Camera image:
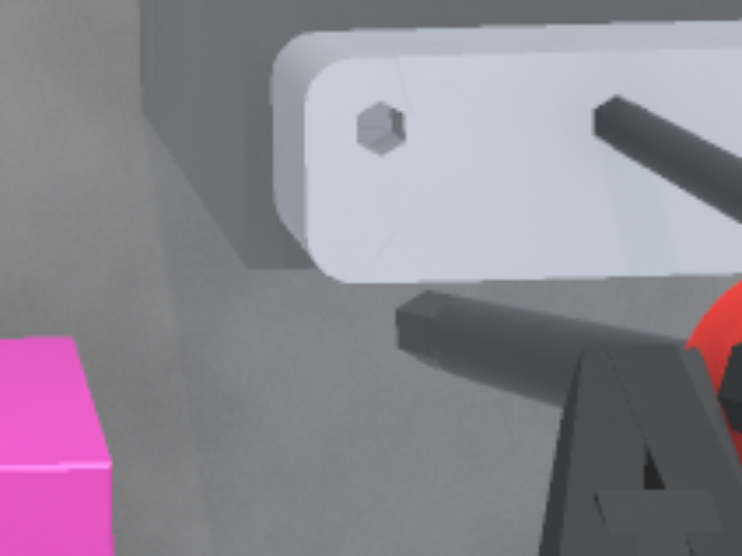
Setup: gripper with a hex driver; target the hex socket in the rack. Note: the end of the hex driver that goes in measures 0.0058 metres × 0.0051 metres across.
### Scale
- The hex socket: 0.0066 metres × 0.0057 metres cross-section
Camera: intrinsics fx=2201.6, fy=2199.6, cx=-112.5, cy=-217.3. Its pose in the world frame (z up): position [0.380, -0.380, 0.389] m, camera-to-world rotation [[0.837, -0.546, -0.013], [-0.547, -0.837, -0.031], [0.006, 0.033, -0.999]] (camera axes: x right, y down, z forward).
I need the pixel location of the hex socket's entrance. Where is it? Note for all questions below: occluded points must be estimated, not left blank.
(380, 128)

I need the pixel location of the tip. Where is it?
(426, 327)

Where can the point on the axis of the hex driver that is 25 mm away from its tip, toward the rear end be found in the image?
(539, 355)

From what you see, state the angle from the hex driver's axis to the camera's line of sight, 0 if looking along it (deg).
17

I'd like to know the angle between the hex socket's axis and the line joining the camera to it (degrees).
17

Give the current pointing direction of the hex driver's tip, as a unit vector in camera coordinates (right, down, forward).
[-0.06, 0.17, 0.98]

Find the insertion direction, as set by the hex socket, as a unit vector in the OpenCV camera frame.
[-0.01, -0.03, 1.00]

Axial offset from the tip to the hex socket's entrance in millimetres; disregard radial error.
85.6 mm

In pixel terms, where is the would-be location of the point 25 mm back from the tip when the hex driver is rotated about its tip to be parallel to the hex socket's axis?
(520, 432)

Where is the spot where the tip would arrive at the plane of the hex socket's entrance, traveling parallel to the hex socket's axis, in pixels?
(243, 122)

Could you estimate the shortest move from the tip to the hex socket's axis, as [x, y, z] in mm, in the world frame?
[13.1, -9.4, 0.0]

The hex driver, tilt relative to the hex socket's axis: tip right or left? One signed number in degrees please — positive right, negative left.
-3

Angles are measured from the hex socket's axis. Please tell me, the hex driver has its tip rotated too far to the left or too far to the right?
Too far to the left.

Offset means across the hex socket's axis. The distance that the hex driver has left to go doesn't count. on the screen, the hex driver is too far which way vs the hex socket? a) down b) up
b

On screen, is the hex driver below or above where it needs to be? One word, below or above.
above

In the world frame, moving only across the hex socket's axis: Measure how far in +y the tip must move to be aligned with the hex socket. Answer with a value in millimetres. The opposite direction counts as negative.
-9.4

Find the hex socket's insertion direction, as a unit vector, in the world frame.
[0.00, 0.00, -1.00]

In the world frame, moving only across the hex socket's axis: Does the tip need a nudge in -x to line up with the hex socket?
no

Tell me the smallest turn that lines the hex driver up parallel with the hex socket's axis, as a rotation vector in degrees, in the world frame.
[8, -9, 0]

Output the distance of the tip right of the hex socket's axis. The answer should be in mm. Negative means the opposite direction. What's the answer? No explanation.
-16.1

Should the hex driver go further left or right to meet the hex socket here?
right

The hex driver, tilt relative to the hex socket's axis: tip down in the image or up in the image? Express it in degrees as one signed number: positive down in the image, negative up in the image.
12

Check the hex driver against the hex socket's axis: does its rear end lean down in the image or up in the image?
up

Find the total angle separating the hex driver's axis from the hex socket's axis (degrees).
12
